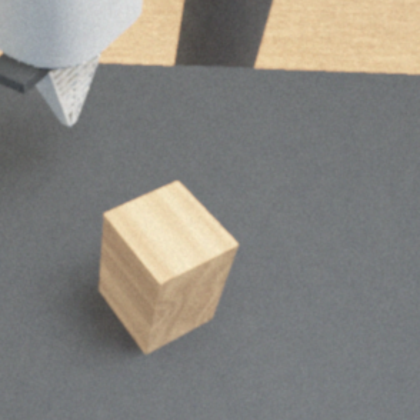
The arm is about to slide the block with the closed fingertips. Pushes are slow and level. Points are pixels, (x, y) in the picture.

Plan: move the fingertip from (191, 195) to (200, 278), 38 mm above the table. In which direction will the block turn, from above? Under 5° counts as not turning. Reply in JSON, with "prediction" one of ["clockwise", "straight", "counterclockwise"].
{"prediction": "clockwise"}
